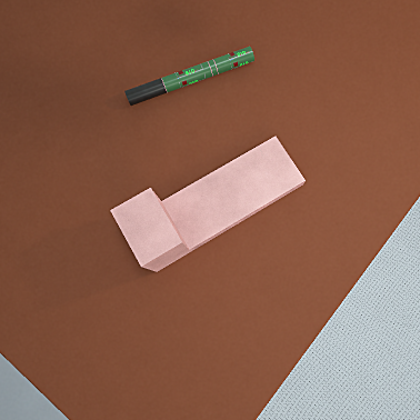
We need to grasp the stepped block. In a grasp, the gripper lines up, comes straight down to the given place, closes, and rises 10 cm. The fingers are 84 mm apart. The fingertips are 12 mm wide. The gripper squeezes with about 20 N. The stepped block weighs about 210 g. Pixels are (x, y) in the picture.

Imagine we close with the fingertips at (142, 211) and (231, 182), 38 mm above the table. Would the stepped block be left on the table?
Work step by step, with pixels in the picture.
Way in: a finger hits the stepped block at (133, 199).
Answer: Yes.
